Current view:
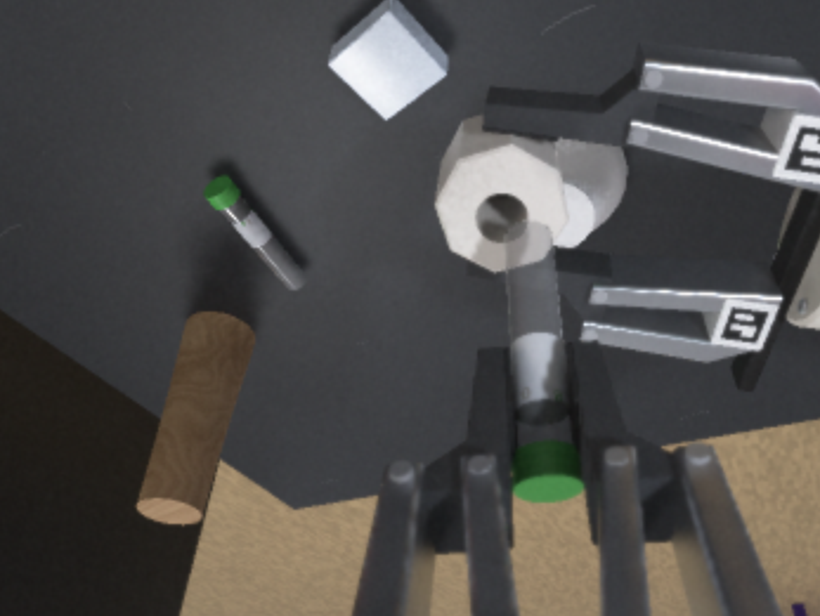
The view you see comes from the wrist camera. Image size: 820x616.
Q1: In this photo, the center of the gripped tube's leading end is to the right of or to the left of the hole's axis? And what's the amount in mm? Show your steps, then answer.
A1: Tip at (528, 235), hole at (502, 218)
Gap along the axis ≈ 12.8 mm
Pushed straight in, it lands at (526, 215)
Its miss has a component of 24.6 px to the right
Scale that way ≈ 3.43 px/mm
Offset = 24.6 / 3.43 = 7.2 mm
Answer: right, 7.2 mm
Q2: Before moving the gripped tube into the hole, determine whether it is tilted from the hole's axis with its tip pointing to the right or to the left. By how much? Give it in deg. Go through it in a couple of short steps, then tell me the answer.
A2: Tip at (528, 235)
50 mm back along its center line: (540, 390)
If it were straight, that would be at (536, 334)
The difference has a component of 3.2 px to the right
At about 4.29 px/mm, that's 3.2 / 4.29 = 0.7 mm
Its back end leans asin(0.7 / 50) = 1° that way, so its tip points to the left
Answer: left, 1 degree
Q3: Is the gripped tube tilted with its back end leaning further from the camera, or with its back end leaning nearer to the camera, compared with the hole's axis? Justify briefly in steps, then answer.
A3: If it were straight, the gripped tube would be seen about 26° from end-on
It's seen about 48° from end-on
Its back end leans 48 - 26 = 22° further from the camera, so its tip points nearer to the camera
Answer: further
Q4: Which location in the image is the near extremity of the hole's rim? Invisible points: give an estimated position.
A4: (500, 193)
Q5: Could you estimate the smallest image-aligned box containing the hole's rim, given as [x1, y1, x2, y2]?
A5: [475, 193, 528, 243]
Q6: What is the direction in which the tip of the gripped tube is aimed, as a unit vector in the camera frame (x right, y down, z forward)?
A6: [-0.04, -0.87, 0.50]
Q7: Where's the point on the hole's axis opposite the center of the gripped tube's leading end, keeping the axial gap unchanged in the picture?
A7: (502, 238)
